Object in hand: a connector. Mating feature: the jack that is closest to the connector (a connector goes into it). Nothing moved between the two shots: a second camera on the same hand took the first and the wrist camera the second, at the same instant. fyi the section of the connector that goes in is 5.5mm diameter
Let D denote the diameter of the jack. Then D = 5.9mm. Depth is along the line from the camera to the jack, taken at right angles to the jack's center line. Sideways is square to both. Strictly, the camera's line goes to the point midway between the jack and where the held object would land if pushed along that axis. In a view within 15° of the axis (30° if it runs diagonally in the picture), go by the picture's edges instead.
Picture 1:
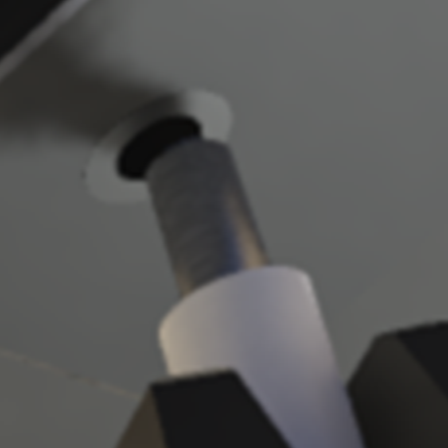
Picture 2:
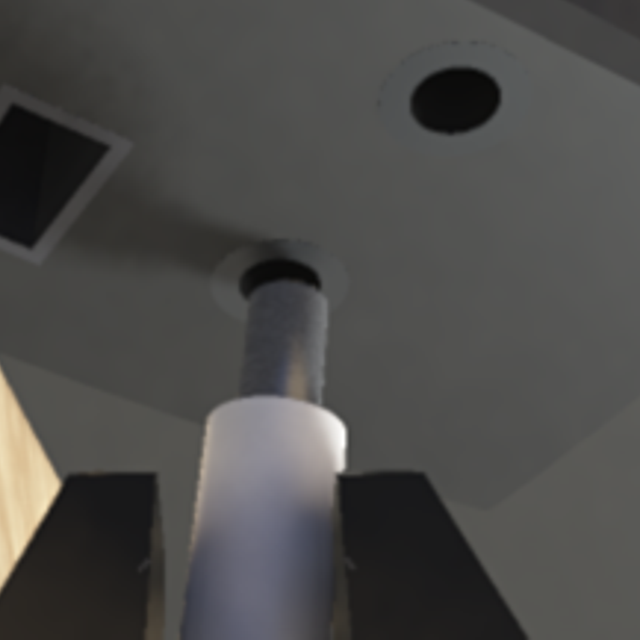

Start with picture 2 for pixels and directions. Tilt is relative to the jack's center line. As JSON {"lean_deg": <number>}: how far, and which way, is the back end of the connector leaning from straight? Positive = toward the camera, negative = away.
{"lean_deg": -5}

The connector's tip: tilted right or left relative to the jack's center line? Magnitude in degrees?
Right, 6 degrees

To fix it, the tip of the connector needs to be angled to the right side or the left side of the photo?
It needs to be angled to the left side.

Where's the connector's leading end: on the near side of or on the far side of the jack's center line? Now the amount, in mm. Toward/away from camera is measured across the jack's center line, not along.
Near side, 1 mm

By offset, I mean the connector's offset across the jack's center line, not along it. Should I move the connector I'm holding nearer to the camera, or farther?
I should move it farther.

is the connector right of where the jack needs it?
yes

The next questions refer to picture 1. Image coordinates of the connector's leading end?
[185, 157]

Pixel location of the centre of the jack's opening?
[158, 148]

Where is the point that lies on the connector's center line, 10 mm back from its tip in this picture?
[230, 296]

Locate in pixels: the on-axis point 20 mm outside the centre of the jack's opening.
[293, 412]

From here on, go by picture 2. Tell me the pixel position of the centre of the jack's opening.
[279, 284]

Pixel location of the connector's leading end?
[289, 294]

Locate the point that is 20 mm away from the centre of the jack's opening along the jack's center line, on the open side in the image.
[287, 524]

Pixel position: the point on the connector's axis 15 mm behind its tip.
[270, 484]

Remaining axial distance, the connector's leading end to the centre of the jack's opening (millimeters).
2 mm

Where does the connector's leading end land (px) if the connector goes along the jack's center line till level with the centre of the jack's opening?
[288, 275]

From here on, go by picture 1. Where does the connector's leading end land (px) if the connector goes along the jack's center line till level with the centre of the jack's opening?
[173, 135]

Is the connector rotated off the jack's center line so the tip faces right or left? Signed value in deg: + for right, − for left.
+8

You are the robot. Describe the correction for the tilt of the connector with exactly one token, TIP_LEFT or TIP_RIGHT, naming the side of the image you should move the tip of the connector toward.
TIP_LEFT
